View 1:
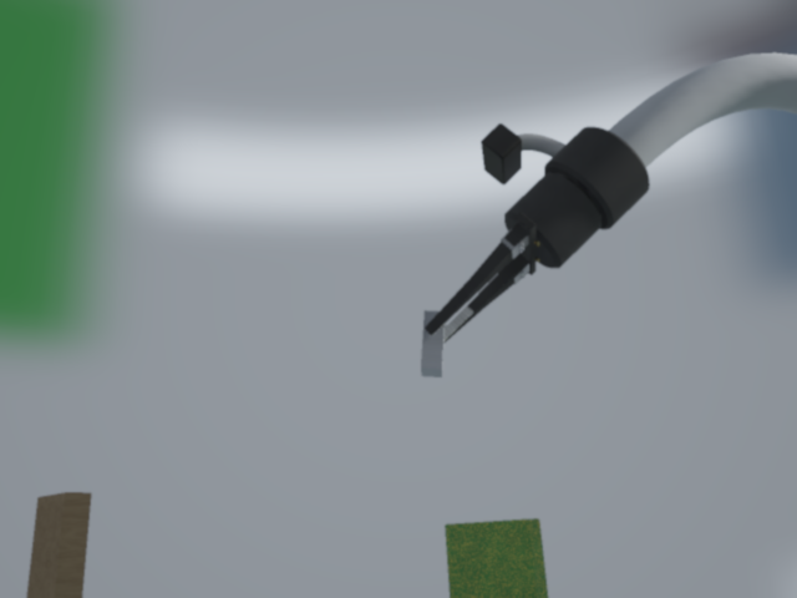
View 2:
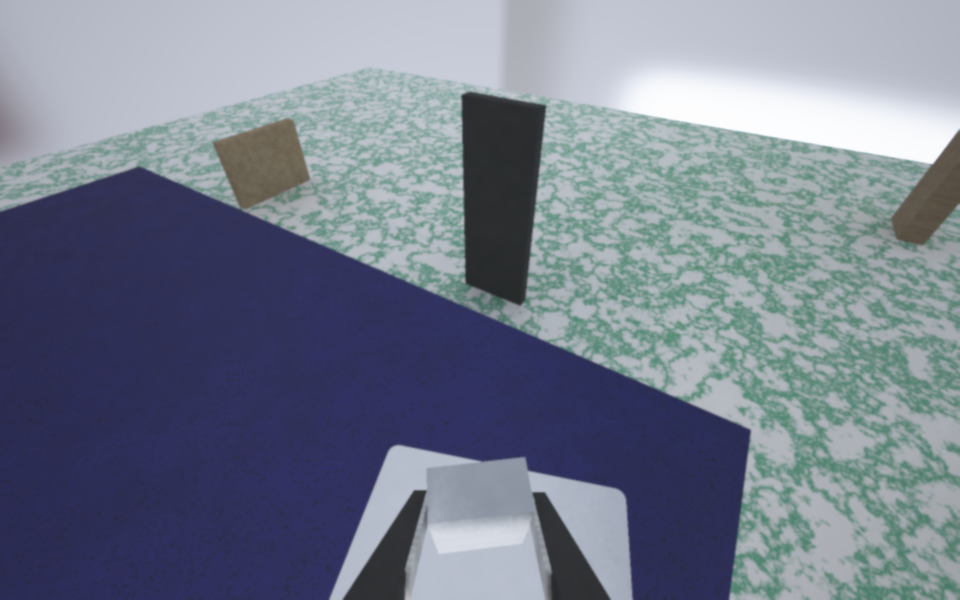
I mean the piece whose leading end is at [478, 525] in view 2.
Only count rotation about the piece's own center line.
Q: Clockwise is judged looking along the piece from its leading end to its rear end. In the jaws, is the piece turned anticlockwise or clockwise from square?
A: clockwise
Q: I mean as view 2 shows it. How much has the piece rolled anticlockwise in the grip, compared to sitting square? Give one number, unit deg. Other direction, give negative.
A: 7
